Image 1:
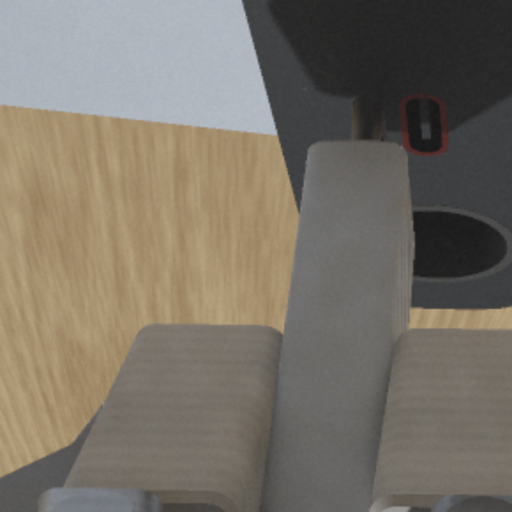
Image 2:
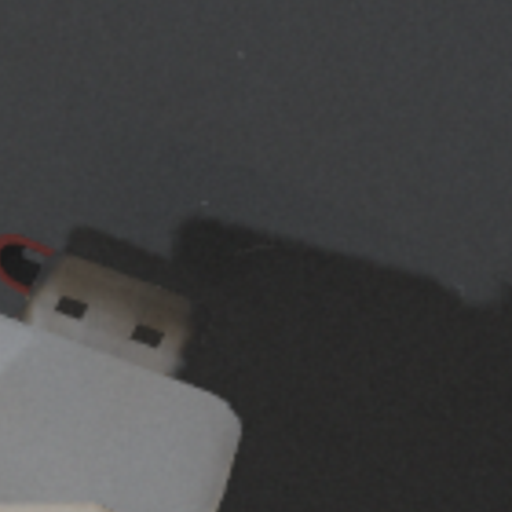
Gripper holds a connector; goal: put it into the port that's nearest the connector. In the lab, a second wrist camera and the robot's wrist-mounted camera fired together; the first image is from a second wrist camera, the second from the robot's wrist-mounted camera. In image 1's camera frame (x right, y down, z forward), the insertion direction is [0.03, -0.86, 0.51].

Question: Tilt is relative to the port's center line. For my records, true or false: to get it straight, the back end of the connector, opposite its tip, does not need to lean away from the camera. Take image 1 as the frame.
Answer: False
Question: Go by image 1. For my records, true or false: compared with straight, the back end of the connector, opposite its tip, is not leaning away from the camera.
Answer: True
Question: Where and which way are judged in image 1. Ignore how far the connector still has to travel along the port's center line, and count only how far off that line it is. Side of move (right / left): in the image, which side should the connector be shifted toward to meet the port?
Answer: Right
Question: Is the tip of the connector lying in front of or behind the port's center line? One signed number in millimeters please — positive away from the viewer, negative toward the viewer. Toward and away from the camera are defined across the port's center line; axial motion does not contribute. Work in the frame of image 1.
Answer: -2.6
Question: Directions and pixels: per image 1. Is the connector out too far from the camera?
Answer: No
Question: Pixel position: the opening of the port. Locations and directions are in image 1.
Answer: (424, 125)
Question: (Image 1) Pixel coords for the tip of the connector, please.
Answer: (371, 126)
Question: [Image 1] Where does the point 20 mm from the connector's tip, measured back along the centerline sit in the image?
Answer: (350, 337)
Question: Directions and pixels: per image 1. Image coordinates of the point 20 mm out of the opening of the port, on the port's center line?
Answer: (409, 342)
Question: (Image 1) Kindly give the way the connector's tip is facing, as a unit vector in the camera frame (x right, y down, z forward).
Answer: [0.01, -0.80, 0.60]
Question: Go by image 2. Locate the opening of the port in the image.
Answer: (77, 290)
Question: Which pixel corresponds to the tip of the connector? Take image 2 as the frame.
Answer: (128, 289)
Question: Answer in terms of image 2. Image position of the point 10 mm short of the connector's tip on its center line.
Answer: (56, 443)
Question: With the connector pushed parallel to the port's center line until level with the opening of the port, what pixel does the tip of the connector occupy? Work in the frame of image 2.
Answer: (147, 261)
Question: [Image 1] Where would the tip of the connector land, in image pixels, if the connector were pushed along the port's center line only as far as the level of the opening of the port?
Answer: (373, 104)
